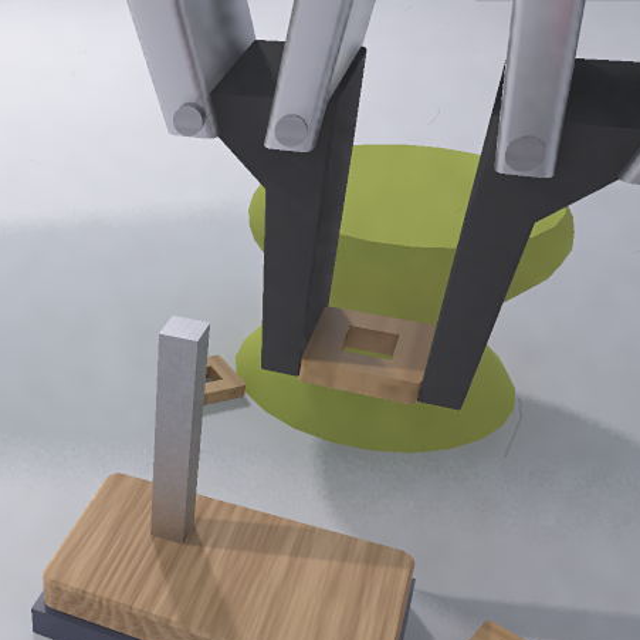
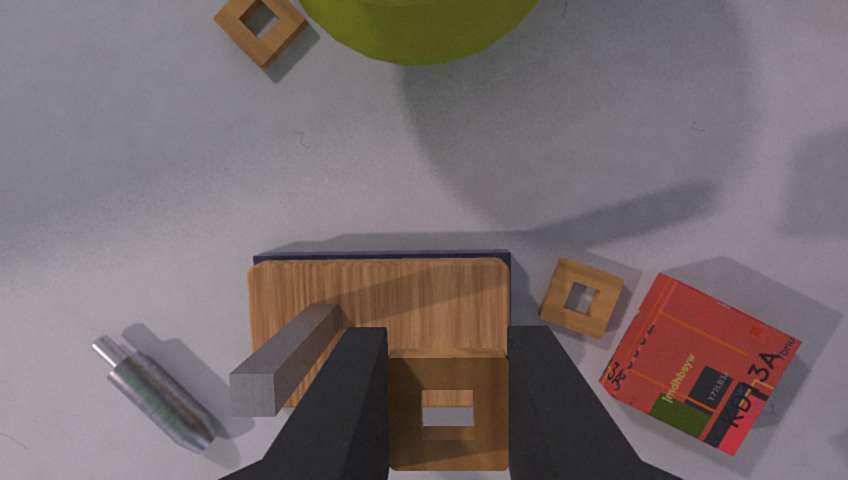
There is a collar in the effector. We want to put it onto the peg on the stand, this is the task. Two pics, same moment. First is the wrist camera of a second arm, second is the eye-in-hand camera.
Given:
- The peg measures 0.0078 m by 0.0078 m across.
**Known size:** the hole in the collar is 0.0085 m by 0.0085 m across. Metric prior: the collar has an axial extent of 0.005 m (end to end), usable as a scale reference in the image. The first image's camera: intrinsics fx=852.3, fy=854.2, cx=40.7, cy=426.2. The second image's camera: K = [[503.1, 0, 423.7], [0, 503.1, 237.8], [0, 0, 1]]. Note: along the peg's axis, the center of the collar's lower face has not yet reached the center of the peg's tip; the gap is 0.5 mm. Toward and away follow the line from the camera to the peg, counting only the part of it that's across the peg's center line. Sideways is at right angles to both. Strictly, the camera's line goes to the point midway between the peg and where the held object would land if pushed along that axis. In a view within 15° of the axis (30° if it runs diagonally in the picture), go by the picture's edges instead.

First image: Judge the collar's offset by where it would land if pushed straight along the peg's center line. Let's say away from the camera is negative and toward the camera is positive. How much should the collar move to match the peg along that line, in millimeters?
-7.4 mm
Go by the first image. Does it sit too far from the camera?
No.
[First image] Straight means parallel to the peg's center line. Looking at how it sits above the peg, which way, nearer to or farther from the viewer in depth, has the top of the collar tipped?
Toward the viewer
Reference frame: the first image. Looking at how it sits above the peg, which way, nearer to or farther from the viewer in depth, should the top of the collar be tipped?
Away from the viewer
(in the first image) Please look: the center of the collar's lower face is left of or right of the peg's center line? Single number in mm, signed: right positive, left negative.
33.1
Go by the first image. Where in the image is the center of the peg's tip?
[184, 328]
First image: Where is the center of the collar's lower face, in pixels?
[365, 364]
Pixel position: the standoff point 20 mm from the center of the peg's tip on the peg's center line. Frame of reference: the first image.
[190, 231]
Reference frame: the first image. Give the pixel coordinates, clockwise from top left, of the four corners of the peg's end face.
[172, 315], [210, 322], [197, 341], [158, 333]
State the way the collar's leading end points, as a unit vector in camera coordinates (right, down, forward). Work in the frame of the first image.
[0.06, 0.79, 0.62]
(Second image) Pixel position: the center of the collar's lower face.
[447, 402]
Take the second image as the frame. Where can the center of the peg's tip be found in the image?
[252, 395]
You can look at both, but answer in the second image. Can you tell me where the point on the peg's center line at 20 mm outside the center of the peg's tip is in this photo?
[195, 456]
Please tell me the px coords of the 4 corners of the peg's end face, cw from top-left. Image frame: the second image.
[229, 373], [273, 373], [275, 416], [231, 416]
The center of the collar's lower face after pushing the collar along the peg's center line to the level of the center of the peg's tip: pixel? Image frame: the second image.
[447, 400]
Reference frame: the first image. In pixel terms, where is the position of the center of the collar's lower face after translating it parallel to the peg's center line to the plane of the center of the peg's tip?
[364, 366]
